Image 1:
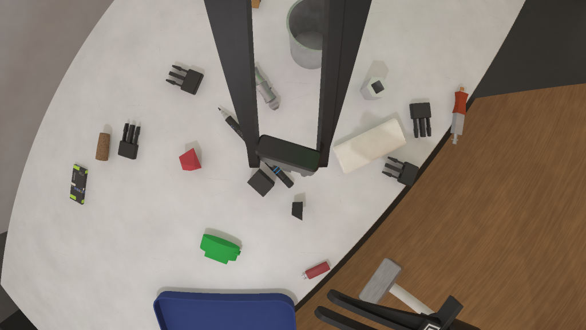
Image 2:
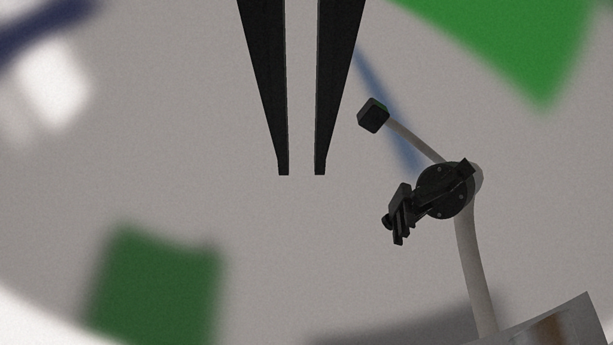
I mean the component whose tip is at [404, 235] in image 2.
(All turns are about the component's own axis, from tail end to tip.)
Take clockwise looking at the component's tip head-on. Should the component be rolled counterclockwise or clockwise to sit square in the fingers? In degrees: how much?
Clockwise, 18°

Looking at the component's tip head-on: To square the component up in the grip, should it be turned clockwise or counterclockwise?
Clockwise

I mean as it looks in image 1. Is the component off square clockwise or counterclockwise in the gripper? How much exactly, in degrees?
Clockwise, 18°

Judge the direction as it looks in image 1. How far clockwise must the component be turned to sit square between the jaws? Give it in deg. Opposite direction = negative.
-18
